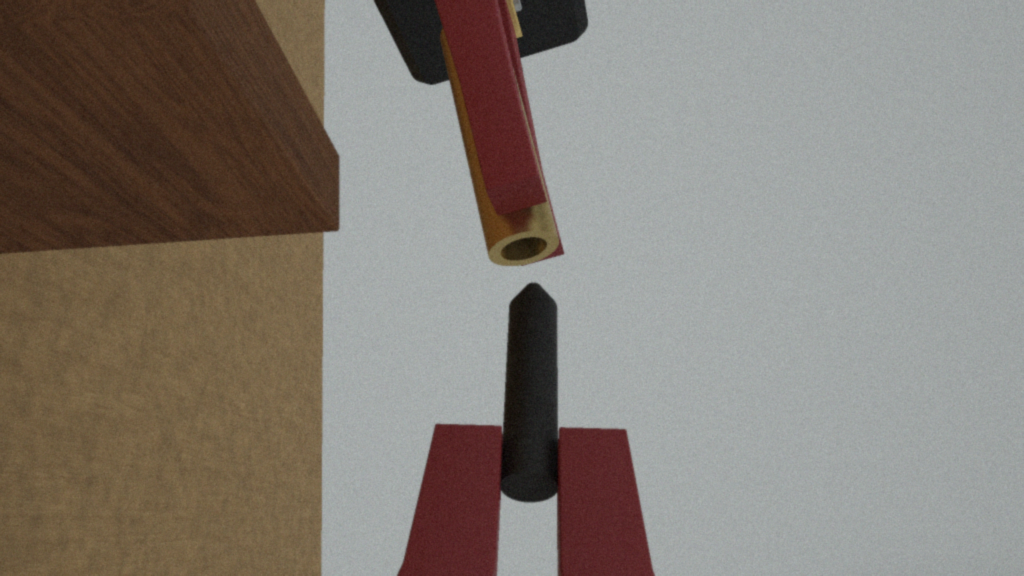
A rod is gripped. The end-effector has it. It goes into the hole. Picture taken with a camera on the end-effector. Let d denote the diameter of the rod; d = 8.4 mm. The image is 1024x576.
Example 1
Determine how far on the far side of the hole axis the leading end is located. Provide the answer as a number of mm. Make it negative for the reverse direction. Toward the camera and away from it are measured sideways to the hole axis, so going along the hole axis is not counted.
-1
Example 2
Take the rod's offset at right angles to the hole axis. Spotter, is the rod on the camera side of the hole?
Yes
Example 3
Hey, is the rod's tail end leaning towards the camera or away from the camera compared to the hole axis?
Towards
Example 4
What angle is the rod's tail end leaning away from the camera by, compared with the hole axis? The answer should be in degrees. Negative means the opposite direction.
-22
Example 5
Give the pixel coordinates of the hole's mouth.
(523, 249)
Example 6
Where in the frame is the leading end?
(533, 287)
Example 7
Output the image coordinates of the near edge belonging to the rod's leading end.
(532, 282)
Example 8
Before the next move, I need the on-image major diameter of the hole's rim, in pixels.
48 px
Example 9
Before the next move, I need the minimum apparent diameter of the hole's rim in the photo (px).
21 px
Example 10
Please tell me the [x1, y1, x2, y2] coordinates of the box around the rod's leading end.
[526, 282, 541, 292]
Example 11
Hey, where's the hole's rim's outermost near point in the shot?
(521, 238)
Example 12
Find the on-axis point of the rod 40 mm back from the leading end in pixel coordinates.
(529, 486)
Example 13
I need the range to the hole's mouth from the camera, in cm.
15.1 cm
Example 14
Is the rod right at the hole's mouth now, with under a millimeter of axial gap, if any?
No
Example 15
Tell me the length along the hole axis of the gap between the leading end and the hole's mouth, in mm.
9 mm
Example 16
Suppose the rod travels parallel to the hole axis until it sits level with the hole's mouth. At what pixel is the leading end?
(523, 245)
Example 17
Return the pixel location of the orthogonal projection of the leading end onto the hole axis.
(534, 290)
